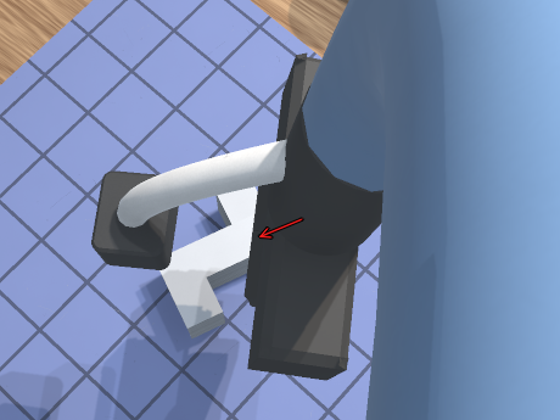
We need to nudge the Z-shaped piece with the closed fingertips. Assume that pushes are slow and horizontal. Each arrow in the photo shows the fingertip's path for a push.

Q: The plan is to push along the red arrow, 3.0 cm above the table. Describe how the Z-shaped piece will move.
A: It slides along with almost no turn.
